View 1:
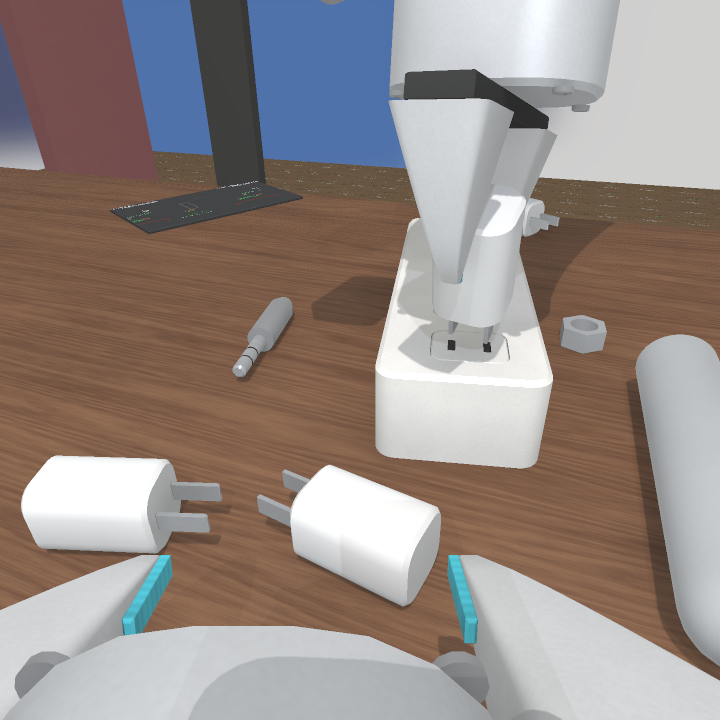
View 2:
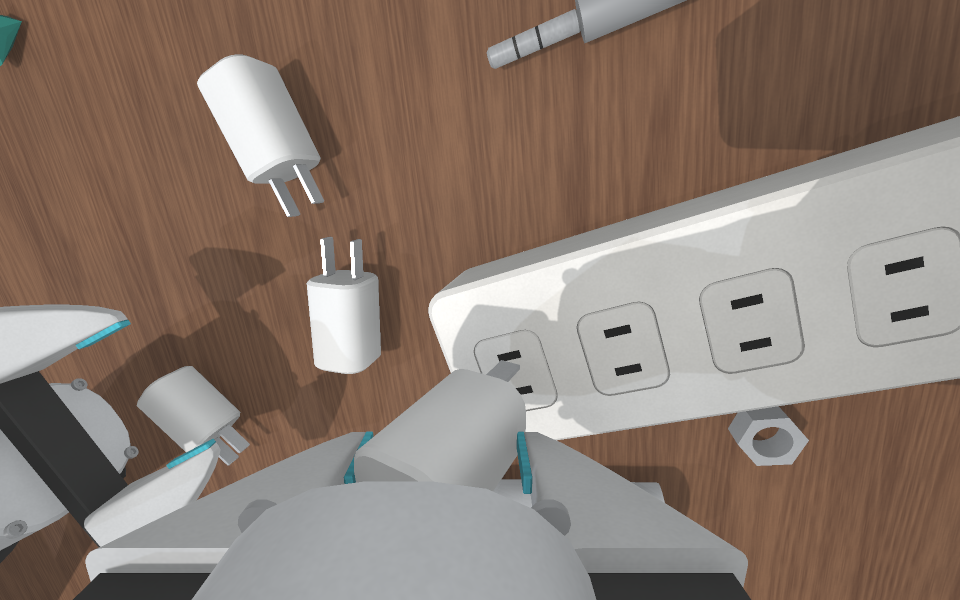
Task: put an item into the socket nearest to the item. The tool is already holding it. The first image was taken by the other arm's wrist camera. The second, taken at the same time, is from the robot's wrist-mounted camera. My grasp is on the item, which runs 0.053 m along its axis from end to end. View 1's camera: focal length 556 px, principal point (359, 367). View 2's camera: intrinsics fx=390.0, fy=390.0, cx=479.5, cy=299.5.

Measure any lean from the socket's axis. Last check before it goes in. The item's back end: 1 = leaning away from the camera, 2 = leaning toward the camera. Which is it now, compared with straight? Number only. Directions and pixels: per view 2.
1

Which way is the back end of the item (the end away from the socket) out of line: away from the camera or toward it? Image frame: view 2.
Away from the camera

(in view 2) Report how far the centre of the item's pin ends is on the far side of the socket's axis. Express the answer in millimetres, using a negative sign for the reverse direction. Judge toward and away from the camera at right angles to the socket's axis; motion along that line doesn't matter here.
0.3

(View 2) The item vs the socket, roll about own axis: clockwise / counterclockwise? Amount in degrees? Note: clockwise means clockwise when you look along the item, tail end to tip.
Clockwise, 19 degrees
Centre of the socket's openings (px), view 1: (469, 346)
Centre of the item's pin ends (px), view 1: (470, 333)
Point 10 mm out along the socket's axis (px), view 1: (471, 321)
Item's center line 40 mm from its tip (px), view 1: (477, 241)
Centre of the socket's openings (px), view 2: (515, 373)
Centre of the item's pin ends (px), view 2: (511, 382)
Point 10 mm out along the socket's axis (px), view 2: (510, 389)
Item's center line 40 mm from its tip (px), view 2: (434, 466)
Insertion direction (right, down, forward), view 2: [0.22, -0.28, 0.93]
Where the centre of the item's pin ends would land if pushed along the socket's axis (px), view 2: (513, 374)
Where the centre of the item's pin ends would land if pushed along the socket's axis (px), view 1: (469, 346)
